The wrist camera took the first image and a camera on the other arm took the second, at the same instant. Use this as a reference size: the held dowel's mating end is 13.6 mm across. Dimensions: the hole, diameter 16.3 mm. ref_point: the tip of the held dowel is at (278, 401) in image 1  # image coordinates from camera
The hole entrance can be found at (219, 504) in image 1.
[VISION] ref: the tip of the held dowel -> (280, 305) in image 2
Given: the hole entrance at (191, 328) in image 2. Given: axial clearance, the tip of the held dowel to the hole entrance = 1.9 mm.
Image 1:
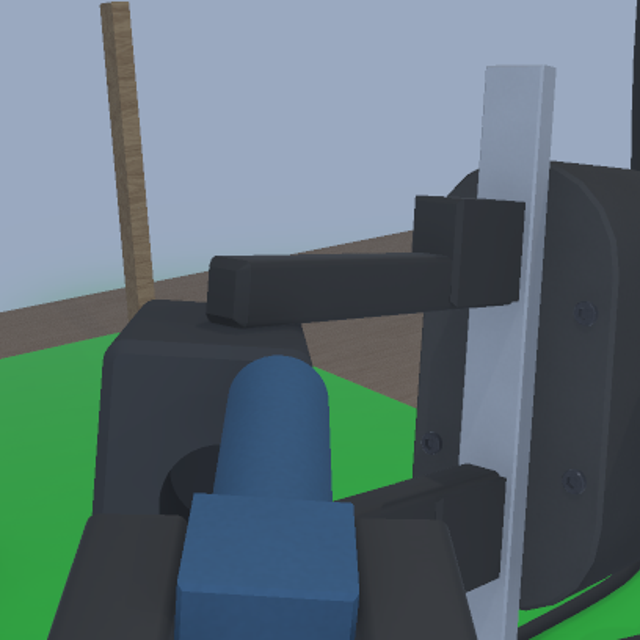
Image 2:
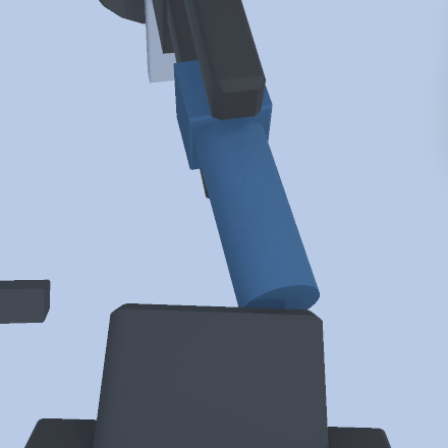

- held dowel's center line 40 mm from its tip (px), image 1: (266, 592)
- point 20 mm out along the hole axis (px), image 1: (212, 557)
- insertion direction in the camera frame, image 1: [-0.06, 0.00, 1.00]
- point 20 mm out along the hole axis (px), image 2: (197, 227)
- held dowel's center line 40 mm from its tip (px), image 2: (225, 122)
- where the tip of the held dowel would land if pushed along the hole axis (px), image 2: (280, 315)
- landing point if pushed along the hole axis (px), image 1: (278, 398)
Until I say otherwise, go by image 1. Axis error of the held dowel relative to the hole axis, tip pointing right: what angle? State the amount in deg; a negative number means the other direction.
3
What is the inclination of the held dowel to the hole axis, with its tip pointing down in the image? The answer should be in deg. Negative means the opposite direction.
-15
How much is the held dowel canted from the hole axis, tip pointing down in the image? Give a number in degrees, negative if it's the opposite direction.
-15
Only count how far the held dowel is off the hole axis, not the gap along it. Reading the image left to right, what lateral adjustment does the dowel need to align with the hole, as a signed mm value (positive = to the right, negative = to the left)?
-8.0 mm
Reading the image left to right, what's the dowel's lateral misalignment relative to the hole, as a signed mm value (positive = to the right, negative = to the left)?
+8.0 mm
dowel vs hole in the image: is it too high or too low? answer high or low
high
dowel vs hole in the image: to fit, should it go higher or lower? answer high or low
low
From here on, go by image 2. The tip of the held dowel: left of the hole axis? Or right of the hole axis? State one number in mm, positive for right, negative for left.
15.0
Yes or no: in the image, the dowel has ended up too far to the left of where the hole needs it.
No
